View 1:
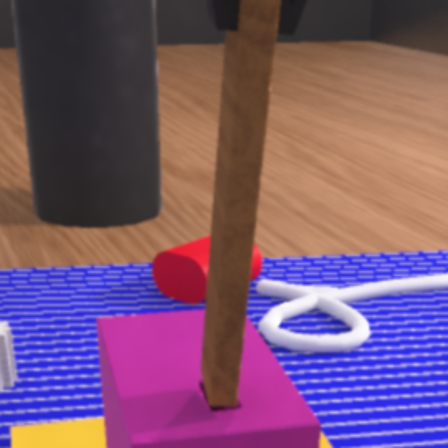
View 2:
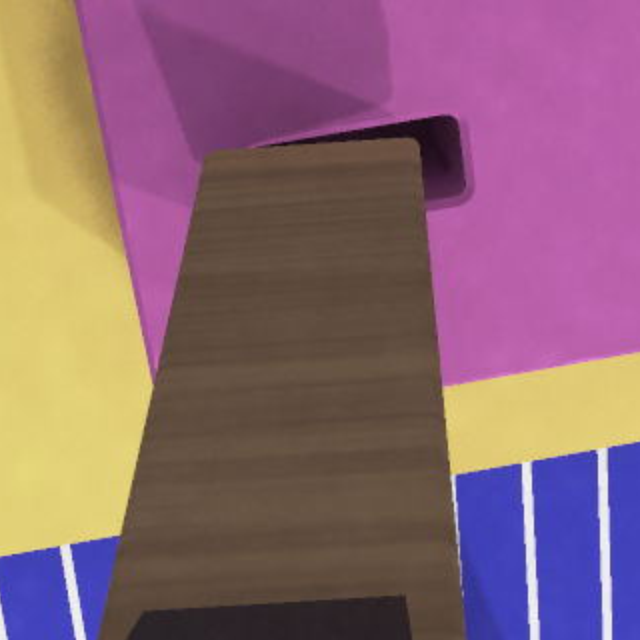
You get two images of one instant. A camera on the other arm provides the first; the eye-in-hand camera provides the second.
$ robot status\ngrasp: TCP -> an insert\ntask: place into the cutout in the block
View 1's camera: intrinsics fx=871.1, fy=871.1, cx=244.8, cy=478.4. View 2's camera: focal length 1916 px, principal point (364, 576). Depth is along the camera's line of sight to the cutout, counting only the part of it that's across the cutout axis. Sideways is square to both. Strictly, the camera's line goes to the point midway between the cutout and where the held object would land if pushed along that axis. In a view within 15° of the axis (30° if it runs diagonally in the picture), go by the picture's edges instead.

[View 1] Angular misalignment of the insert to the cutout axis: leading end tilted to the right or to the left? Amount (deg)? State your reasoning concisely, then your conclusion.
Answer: Leading end at (218, 386)
50 mm back along its center line: (238, 165)
If it were straight, that would be at (217, 157)
The difference has a component of 20.2 px to the right
At about 5.1 px/mm, that's 20.2 / 5.1 = 4.0 mm
Its rear end leans asin(4.0 / 50) = 5° that way, so its leading end points to the left
=> 5° left
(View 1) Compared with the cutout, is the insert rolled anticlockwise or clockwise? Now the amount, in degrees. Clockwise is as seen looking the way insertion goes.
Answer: 4° clockwise
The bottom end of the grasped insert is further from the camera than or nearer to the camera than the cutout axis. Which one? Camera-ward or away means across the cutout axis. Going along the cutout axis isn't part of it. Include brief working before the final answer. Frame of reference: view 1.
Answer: View 1: leading end at (218, 386), cutout at (217, 393)
View 2: leading end at (313, 184), cutout at (359, 173)
Let g be the gap along the axis, d the offset away from view 1's camera, and s the offset to the right in view 1
s ≈ 0.1 mm
In view 1 it looks 1.7 mm out along the axis: 0.9 g + 0.43 d = 1.7
In view 2 it looks -3.5 mm across the axis (right is positive): 0.87 d - 0.49 s = -3.5
Solving: g = 3.8 mm, d = -4.0 mm
=> Nearer
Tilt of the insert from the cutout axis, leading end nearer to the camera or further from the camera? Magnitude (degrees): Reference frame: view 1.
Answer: 6° further
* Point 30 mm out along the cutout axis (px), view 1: (217, 268)
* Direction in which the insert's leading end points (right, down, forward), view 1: [-0.10, 0.79, 0.61]
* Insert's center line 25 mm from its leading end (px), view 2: (306, 306)
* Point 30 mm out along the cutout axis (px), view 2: (413, 286)
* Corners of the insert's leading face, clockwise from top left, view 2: (202, 151), (419, 136), (423, 217), (211, 231)
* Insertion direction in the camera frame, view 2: [-0.12, -0.43, 0.89]
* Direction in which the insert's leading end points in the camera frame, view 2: [0.00, -0.50, 0.87]
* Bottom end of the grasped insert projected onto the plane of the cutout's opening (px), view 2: (309, 172)
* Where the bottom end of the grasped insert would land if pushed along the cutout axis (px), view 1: (218, 400)
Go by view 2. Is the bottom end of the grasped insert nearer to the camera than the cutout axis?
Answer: Yes
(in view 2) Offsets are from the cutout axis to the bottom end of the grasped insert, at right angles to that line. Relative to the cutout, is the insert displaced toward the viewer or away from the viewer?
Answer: Toward the viewer
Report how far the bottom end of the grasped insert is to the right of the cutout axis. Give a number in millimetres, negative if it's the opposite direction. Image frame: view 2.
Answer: -3.6
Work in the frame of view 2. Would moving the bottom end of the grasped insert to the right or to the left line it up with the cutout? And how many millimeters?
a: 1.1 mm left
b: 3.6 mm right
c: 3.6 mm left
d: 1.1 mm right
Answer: b
